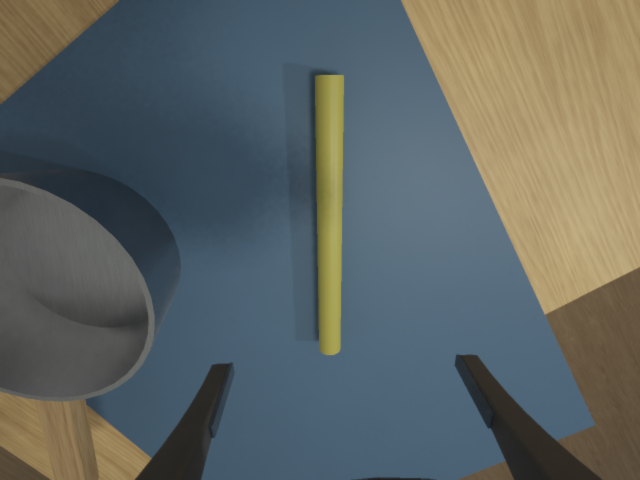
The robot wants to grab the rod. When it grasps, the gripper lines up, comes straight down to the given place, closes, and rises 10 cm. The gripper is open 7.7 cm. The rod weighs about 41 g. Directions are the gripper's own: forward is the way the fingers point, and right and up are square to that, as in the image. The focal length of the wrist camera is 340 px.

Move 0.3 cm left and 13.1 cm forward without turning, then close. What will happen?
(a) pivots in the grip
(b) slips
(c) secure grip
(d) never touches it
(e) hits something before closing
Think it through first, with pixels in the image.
Open fingertips: (271, 233) and (380, 229)
Their height above the table: 0.5 cm
Way in: clear.
The fingers overlap it by 1.2 cm from their tips.
Width at the pads: 1.6 cm
Once gripped, the pads press on it head-on.
Weight: about 41 g
Center of mass: (329, 233), 0.0 cm horizontally from the middle of where it's gripped
The pads can hold that.
Answer: c
